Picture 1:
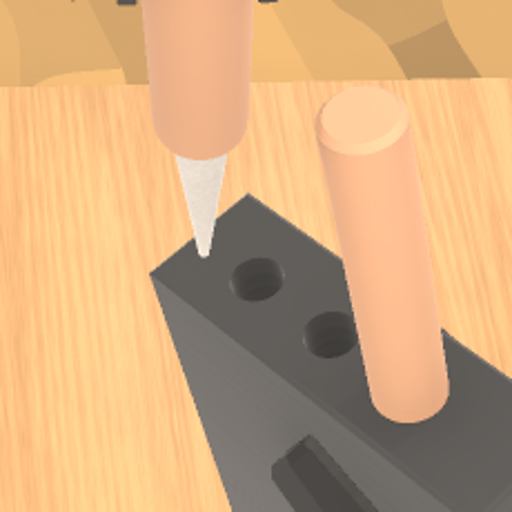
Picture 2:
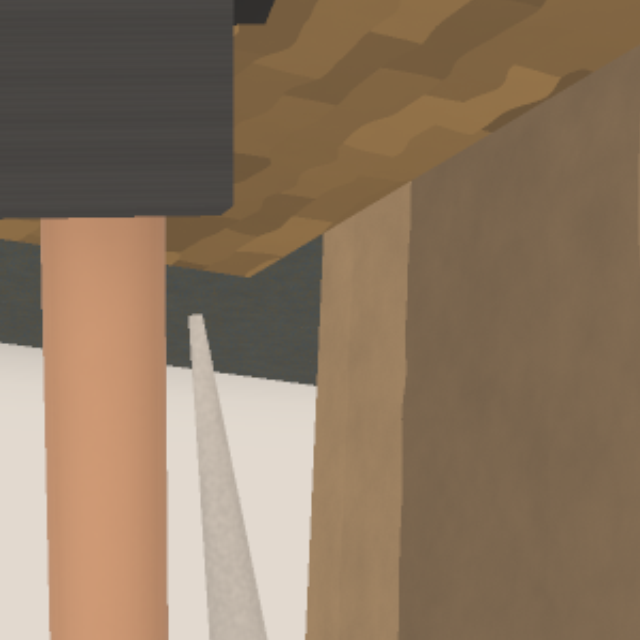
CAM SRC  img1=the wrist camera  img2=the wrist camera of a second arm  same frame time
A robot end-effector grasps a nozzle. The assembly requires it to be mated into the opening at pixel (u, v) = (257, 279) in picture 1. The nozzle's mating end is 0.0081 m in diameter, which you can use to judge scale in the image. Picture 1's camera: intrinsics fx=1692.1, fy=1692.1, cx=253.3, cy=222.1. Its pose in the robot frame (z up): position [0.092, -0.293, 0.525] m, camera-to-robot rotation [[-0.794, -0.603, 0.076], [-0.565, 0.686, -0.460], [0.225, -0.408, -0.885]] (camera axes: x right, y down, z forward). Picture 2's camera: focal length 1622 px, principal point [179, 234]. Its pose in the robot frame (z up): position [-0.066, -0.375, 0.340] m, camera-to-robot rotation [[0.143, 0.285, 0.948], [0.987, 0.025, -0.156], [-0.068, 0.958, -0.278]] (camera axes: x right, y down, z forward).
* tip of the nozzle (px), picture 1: [203, 252]
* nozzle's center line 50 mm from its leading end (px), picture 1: [200, 116]
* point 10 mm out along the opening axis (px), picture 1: [246, 240]
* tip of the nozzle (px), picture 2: [195, 315]
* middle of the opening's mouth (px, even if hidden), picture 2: [99, 127]
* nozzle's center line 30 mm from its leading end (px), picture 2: [230, 578]
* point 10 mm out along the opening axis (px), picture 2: [100, 212]
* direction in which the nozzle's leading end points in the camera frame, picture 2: [-0.13, -0.97, 0.18]
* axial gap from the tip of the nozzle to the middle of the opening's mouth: 21 mm
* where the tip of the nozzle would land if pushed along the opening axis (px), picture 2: [194, 132]
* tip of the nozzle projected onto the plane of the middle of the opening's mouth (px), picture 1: [229, 335]
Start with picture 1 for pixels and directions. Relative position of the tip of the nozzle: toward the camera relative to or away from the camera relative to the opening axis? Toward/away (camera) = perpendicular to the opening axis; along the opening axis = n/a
toward
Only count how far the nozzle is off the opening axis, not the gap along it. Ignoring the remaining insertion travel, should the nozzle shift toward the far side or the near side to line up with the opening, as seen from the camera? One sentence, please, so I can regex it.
It should shift toward the far side.
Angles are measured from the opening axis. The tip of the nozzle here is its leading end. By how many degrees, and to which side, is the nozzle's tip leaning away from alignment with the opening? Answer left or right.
6 degrees, left
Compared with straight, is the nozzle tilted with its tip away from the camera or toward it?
It's tilted with its tip away from the camera.
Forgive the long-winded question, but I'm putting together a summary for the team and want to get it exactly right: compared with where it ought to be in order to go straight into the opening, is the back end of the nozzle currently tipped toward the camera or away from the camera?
Toward
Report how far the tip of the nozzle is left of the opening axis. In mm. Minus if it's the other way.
7
